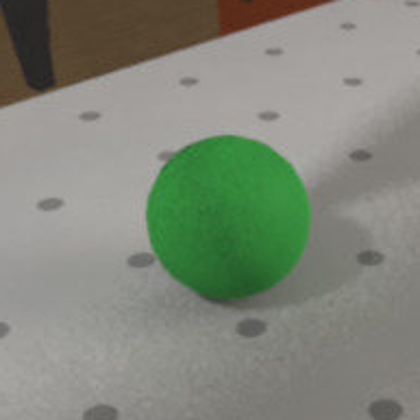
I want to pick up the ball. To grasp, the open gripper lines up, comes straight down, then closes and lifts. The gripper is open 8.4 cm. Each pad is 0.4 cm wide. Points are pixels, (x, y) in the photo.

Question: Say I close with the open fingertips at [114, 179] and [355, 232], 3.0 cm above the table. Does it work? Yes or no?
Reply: Yes
